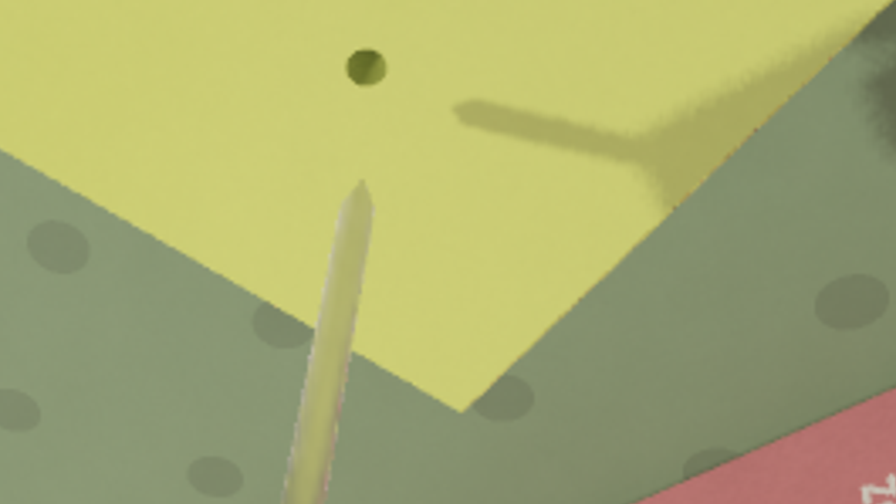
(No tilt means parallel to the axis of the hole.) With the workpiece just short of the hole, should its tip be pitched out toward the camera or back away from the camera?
Out toward the camera

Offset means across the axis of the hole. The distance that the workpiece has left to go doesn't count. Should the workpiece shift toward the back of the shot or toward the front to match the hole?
Toward the front

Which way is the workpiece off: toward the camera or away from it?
Away from the camera, 1.1 mm.

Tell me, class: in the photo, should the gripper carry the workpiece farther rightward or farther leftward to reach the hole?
It should carry it farther leftward.
